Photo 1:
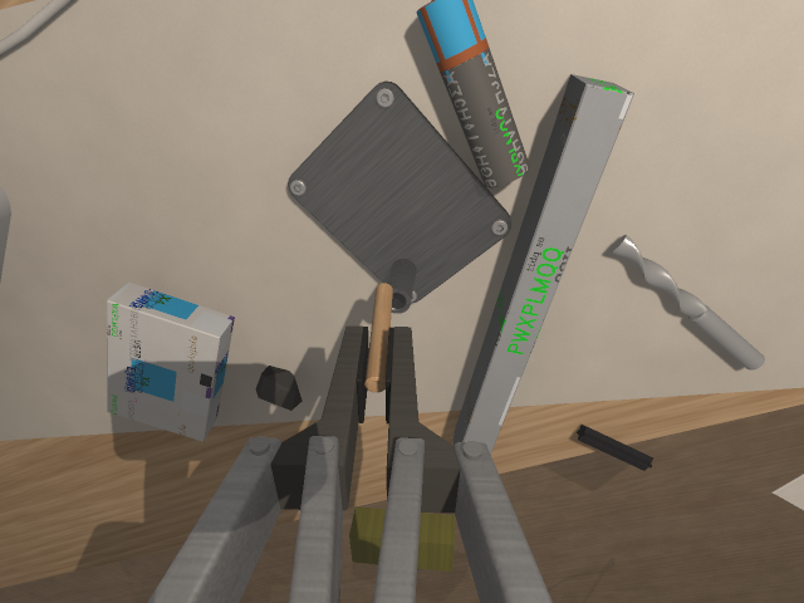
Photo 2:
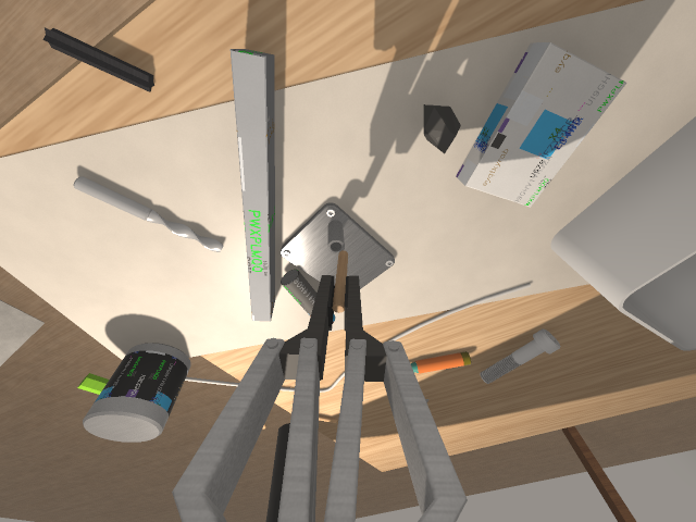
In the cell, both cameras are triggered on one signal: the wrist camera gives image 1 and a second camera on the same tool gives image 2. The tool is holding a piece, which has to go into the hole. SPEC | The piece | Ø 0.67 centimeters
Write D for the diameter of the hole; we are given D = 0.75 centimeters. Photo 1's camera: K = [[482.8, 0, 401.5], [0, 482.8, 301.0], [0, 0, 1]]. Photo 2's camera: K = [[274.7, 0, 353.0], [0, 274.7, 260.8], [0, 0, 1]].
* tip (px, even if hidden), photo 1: (384,289)
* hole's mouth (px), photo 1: (396,301)
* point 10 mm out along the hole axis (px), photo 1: (393,315)
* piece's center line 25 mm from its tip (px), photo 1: (380,328)
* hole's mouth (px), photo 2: (336,247)
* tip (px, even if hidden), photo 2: (343,254)
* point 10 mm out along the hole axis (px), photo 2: (336,256)
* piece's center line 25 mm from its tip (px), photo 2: (341,276)
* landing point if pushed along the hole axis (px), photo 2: (343,253)
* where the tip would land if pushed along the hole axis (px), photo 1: (384,288)
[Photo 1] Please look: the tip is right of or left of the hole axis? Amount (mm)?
5.9 mm left
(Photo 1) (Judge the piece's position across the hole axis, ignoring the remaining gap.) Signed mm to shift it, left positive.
-5.9 mm
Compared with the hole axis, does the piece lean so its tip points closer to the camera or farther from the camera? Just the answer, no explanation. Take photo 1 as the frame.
closer
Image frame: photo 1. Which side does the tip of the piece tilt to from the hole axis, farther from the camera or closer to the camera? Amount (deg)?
2 degrees closer
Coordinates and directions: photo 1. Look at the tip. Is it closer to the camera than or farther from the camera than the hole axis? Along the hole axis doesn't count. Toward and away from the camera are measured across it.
closer
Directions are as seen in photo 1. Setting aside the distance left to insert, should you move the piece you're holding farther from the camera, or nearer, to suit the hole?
Farther
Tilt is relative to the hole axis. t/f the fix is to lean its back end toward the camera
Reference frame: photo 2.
false
